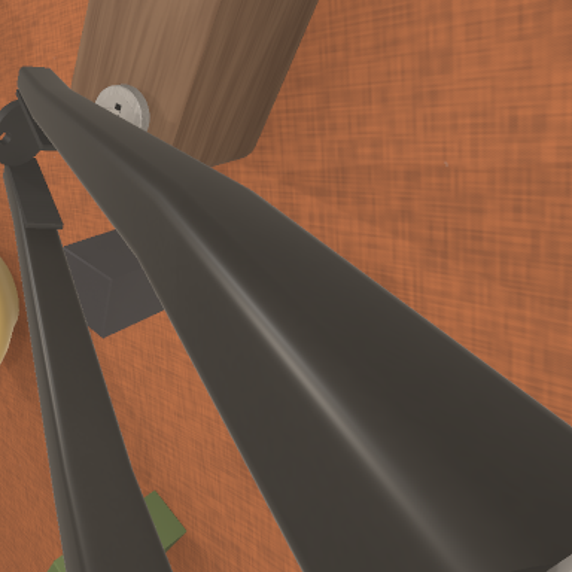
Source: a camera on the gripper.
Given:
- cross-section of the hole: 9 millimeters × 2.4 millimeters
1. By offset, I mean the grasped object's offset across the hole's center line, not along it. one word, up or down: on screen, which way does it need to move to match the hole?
down
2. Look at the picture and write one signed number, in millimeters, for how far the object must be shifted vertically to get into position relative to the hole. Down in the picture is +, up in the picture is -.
+1 mm
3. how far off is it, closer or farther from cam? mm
closer, 2 mm
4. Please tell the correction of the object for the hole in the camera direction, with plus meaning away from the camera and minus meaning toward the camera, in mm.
+2 mm
